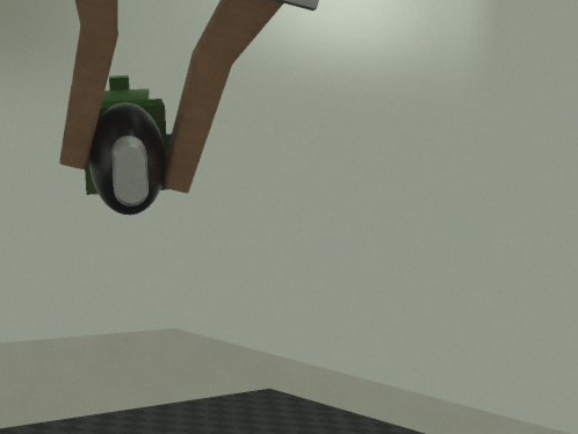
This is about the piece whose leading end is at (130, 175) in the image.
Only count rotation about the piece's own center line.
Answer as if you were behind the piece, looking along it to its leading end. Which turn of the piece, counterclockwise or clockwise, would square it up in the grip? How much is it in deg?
17 degrees counterclockwise
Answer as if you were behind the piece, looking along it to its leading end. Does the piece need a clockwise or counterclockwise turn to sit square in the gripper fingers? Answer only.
Counterclockwise
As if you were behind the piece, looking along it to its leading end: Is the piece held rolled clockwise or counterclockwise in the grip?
Clockwise
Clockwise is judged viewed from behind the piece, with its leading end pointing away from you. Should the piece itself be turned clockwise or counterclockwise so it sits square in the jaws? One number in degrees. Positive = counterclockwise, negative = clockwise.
17
